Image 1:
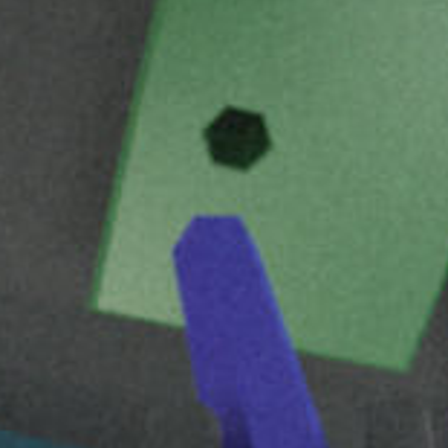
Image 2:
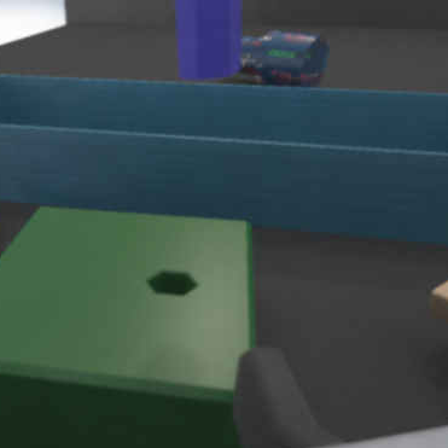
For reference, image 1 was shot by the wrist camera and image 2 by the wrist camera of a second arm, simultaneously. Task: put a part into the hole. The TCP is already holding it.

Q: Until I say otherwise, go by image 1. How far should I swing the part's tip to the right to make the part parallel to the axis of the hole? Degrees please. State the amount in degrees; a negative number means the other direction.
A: 6.7
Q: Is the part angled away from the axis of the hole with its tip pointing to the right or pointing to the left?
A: Left
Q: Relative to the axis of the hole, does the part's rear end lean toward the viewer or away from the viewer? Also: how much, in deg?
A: Away, 1.5°
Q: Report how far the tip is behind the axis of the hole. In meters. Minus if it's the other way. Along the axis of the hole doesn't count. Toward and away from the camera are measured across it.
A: -0.0018
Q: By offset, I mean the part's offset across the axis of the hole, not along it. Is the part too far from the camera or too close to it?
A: Too close to the camera, by 1.8 mm.
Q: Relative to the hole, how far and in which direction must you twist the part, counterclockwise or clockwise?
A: Twist it 10.7° clockwise.
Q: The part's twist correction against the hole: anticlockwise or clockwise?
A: The twist correction is clockwise.
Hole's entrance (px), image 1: (237, 139)
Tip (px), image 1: (214, 249)
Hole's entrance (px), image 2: (171, 282)
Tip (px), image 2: (210, 73)
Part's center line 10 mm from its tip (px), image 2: (208, 9)
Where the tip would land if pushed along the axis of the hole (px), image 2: (190, 285)
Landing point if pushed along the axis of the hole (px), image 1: (213, 130)
